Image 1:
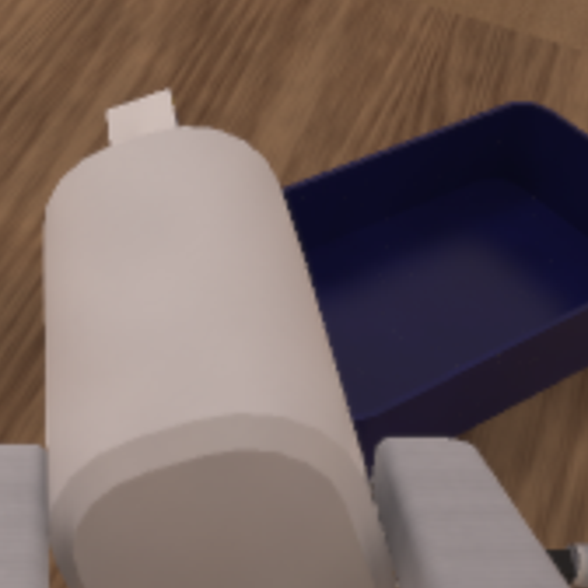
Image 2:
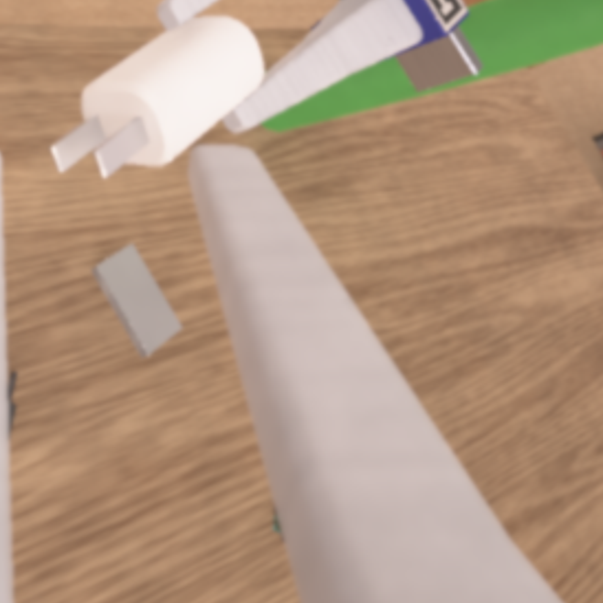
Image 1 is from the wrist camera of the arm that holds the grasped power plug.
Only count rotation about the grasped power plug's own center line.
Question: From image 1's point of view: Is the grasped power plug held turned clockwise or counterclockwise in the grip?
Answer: counterclockwise

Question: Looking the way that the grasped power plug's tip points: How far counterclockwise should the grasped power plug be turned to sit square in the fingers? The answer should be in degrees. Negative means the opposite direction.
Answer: -20.0
